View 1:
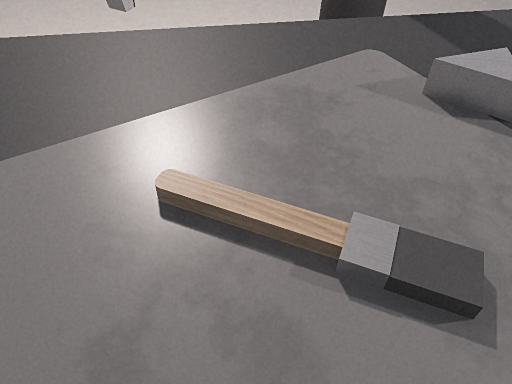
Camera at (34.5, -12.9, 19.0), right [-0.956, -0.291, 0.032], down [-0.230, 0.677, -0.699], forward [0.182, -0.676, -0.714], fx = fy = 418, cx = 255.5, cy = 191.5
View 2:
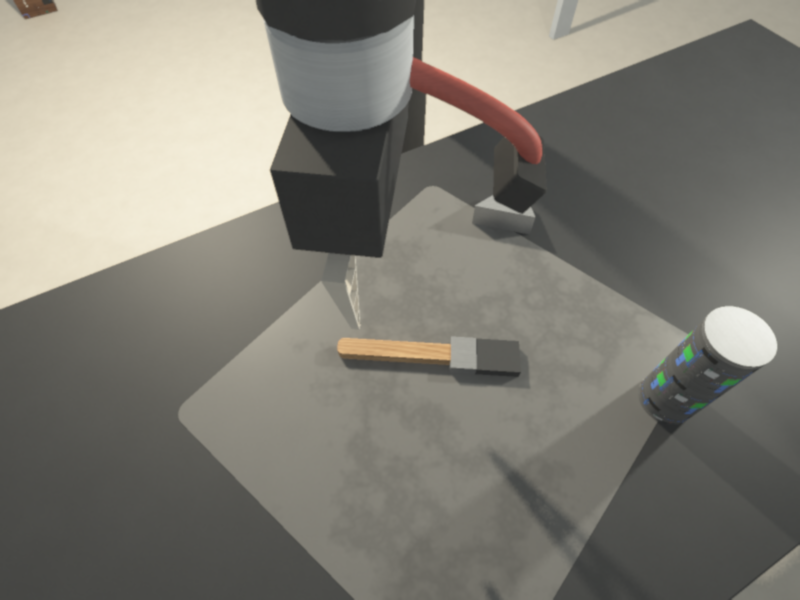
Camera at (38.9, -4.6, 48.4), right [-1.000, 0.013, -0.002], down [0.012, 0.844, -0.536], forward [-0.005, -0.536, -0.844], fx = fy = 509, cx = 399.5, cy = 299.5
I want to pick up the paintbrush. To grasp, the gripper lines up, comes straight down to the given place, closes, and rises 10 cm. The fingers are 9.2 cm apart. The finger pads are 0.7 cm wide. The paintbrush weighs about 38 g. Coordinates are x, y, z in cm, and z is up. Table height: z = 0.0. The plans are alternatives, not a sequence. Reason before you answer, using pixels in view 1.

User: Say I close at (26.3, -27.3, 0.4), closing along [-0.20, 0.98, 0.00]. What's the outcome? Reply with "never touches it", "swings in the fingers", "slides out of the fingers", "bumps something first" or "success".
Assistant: Open fingertips: (507, 383) and (457, 223)
Their height above the table: 0.4 cm
Way in: clear.
The fingers overlap it by 0.8 cm from their tips.
They meet a corner or a slope.
That's too steep for friction to hold.
Answer: slides out of the fingers

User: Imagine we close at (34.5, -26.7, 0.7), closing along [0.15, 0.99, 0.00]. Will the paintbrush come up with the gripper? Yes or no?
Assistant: Open fingertips: (287, 328) and (345, 200)
Their height above the table: 0.7 cm
Way in: clear.
The fingers overlap it by 0.5 cm from their tips.
Width at the pads: 1.7 cm
Once gripped, the pads press on it head-on.
Weight: about 38 g
Center of mass: (329, 236), 0.1 cm horizontally from the middle of where it's gripped
The pads can hold that.
Answer: Yes

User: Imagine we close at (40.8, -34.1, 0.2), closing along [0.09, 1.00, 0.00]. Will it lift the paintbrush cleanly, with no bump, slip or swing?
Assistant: Open fingertips: (221, 197) and (273, 117)
Their height above the table: 0.2 cm
Way in: a finger hits the paintbrush at (225, 189).
Answer: No

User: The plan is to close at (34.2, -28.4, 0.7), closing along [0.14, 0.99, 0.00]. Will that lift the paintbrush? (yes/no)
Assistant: Open fingertips: (303, 301) and (354, 183)
Their height above the table: 0.7 cm
Way in: clear.
The fingers overlap it by 0.5 cm from their tips.
Width at the pads: 1.7 cm
Once gripped, the pads press on it head-on.
Weight: about 38 g
Center of mass: (329, 236), 0.1 cm horizontally from the middle of where it's gripped
The pads can hold that.
Answer: yes

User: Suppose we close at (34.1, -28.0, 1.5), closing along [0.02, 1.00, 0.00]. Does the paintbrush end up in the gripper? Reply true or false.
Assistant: Open fingertips: (317, 302) and (349, 175)
Their height above the table: 1.5 cm
Way in: clear.
Between the pads: nothing. They close 0.3 cm short of it.
Answer: false
